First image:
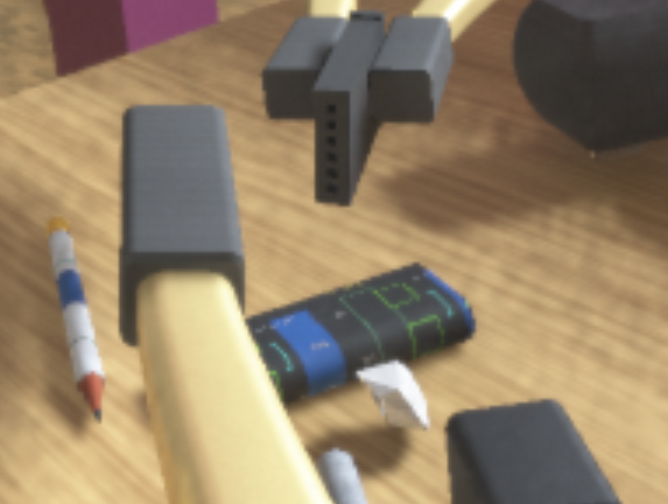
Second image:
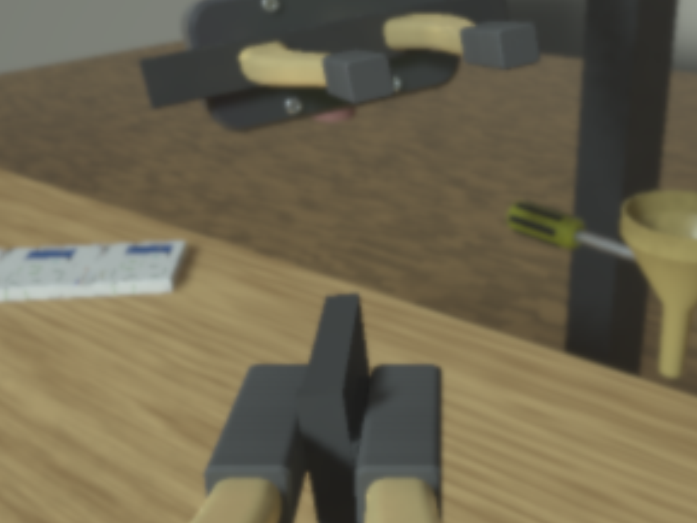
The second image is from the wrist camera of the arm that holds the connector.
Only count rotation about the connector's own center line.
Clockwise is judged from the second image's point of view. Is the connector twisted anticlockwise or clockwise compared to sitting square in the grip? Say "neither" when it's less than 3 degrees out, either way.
Anticlockwise

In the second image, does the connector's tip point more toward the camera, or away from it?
Away
